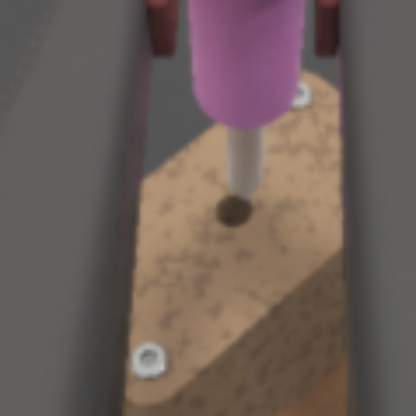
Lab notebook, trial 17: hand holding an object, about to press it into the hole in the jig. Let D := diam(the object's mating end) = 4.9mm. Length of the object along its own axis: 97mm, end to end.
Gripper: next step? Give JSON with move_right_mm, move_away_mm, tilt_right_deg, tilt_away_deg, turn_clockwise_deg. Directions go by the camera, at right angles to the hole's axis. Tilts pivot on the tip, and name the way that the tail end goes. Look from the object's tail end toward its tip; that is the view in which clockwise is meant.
{"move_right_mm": -1.9, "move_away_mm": 0.0, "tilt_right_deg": -4, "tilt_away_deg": 14, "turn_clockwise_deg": 0}
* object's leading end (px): (244,197)
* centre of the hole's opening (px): (233,210)
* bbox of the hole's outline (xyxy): [214, 194, 253, 227]
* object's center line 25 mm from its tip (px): (245,125)
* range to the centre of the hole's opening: 20.3 cm
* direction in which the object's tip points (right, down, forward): [-0.03, 0.55, 0.83]
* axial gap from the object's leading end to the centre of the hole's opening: 2.6 mm
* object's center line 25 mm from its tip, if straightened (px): (225,89)
